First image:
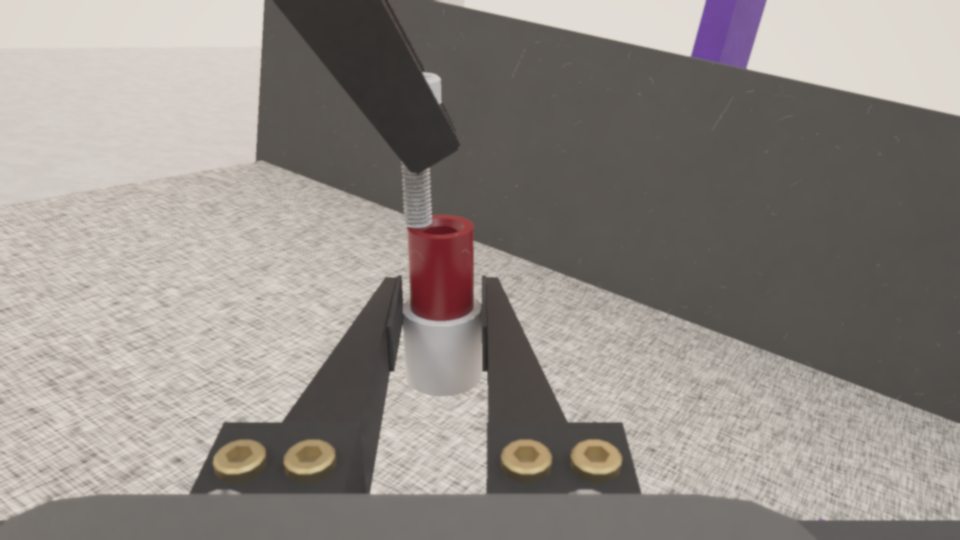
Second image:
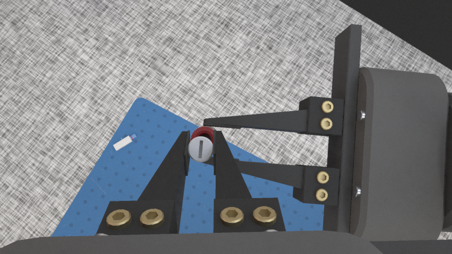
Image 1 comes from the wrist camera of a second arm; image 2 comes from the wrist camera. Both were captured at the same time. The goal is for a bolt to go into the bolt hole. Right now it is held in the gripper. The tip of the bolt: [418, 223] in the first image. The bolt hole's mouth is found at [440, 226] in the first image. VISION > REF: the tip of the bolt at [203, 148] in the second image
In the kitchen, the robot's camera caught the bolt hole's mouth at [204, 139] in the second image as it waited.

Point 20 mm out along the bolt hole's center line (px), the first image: [437, 114]
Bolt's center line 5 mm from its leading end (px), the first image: [417, 196]
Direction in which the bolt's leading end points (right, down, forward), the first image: [0.01, 0.91, 0.41]
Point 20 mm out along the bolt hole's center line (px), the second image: [201, 138]
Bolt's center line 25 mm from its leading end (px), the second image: [200, 149]
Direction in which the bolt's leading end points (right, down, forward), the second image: [-0.02, 0.05, 1.00]
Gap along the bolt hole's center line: 0.06 cm
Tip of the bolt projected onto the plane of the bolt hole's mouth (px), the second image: [203, 148]
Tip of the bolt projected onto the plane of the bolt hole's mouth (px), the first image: [418, 226]
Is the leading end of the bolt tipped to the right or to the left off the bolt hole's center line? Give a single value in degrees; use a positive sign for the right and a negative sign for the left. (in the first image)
+1
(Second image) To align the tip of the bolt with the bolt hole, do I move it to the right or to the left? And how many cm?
Right, 0.02 cm
